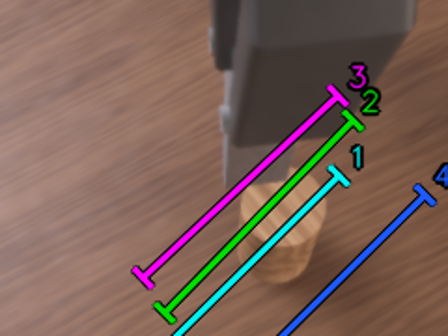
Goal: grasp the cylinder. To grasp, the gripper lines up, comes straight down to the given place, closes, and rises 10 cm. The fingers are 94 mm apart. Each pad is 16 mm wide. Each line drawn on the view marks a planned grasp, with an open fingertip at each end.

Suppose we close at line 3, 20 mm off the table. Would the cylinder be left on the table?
Yes
